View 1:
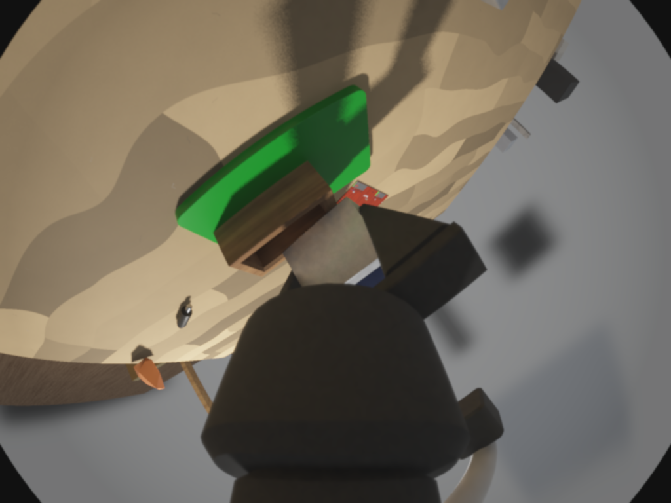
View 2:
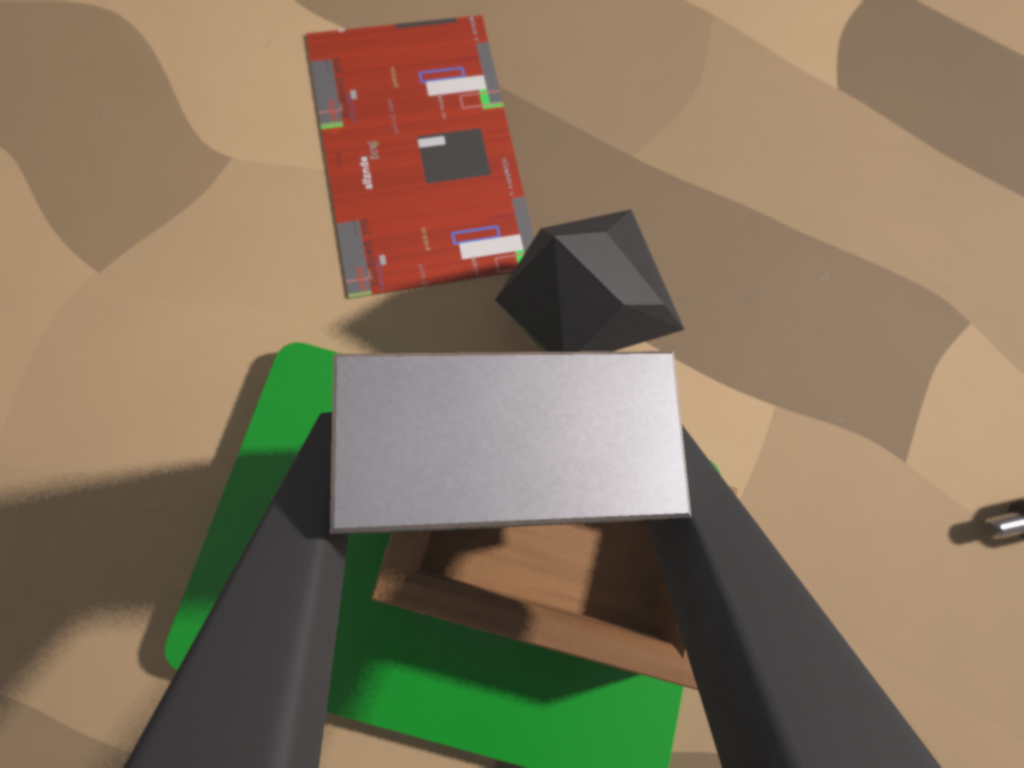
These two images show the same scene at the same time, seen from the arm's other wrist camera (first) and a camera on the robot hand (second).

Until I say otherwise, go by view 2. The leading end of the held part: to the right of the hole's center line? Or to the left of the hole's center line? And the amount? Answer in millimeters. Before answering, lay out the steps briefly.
Leading end at (489, 464), hole at (562, 541)
Gap along the axis ≈ 1.3 mm
Pushed straight in, it lands at (489, 464)
Its miss has a component of 73.4 px to the left
Scale that way ≈ 4.73 px/mm
Offset = 73.4 / 4.73 = 15.5 mm
Final answer: Left, 15.5 mm
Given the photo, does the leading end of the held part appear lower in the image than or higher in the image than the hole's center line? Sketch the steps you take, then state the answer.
Leading end at (489, 464), hole at (562, 541)
Gap along the axis ≈ 1.3 mm
Pushed straight in, it lands at (489, 464)
Its miss has a component of 76.1 px toward the top of the picture
Scale that way ≈ 4.83 px/mm
Offset = 76.1 / 4.83 = 15.8 mm
Final answer: Higher
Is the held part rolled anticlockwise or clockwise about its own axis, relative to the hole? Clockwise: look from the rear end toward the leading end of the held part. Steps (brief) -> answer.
Across its leading end, its midline runs from (363, 468) to (609, 460)
Matched to the hole, that would run from (369, 429) to (606, 498)
So it's rolled about 18° anticlockwise
Final answer: Anticlockwise
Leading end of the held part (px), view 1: (322, 228)
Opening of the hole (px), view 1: (291, 239)
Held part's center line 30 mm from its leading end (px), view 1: (347, 266)
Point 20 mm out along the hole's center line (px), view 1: (308, 266)
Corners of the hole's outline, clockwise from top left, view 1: (244, 261), (323, 202), (332, 220), (265, 269)
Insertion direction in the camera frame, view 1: [-0.57, -0.78, 0.28]
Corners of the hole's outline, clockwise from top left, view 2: (454, 440), (701, 511), (675, 646), (415, 573)
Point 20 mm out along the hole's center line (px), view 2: (581, 541)
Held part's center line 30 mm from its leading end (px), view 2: (506, 444)
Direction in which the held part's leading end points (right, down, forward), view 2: [-0.13, 0.22, 0.97]
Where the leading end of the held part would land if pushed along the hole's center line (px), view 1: (320, 226)
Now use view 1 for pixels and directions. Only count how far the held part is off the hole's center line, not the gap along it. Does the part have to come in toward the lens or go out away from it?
in
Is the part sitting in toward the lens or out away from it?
out
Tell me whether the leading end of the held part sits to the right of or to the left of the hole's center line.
Right
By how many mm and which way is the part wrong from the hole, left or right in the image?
19.6 mm right
